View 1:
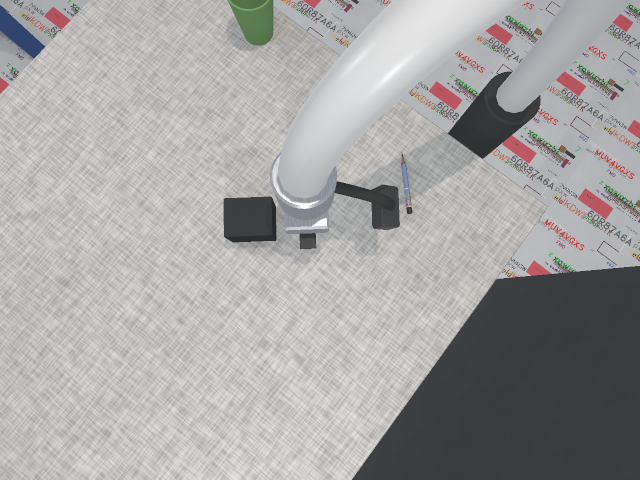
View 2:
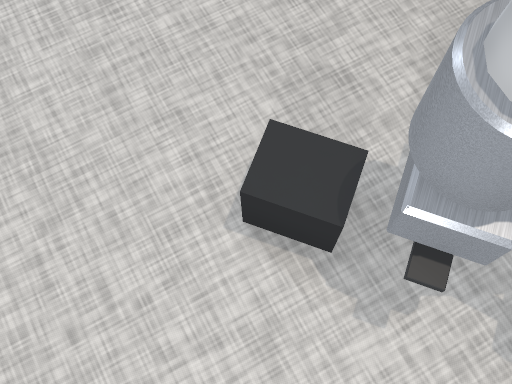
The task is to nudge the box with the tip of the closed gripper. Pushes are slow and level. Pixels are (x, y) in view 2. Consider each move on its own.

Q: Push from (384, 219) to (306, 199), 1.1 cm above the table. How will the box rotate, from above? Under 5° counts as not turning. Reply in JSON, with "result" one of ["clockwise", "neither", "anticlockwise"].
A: {"result": "neither"}

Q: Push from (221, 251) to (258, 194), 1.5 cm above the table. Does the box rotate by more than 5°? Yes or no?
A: Yes

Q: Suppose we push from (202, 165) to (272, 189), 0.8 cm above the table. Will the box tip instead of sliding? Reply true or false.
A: false

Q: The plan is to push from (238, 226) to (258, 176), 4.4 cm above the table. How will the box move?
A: It slides, and turns clockwise by about 25° (seen from above).

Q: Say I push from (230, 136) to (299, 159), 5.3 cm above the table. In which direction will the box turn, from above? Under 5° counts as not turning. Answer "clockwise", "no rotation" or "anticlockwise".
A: clockwise

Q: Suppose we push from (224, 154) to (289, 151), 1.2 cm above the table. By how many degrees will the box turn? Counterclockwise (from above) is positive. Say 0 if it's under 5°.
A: -24

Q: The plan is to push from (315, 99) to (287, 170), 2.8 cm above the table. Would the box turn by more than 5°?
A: Yes.

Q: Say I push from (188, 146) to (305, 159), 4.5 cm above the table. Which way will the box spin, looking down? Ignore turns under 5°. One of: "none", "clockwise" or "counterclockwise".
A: clockwise
